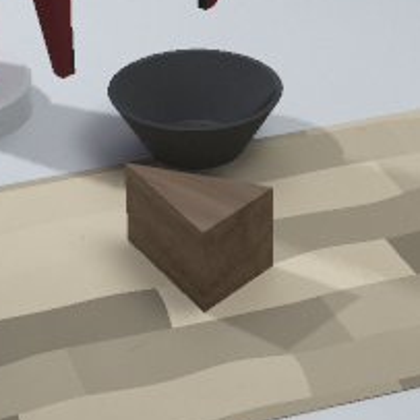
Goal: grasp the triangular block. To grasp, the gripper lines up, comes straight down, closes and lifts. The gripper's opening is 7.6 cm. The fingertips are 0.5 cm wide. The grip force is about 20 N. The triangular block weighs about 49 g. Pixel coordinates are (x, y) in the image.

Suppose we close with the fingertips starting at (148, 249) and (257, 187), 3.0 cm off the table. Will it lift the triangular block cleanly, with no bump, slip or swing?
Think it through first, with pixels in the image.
Way in: clear.
The fingers overlap it by 1.4 cm from their tips.
Width at the pads: 3.6 cm
Once gripped, the pads press on it about 20° from head-on.
Weight: about 49 g
Center of mass: (200, 233), 0.1 cm horizontally from the middle of where it's gripped
The pads can hold that.
Answer: Yes
